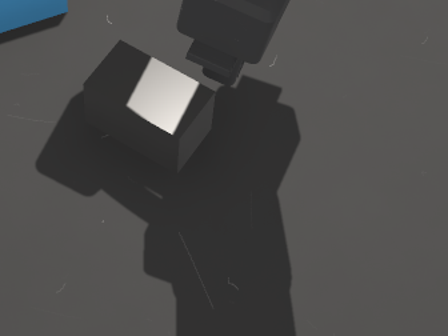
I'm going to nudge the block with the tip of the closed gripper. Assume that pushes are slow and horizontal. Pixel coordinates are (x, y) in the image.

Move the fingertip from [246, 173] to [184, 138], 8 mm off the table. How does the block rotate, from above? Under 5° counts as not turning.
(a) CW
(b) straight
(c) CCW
b
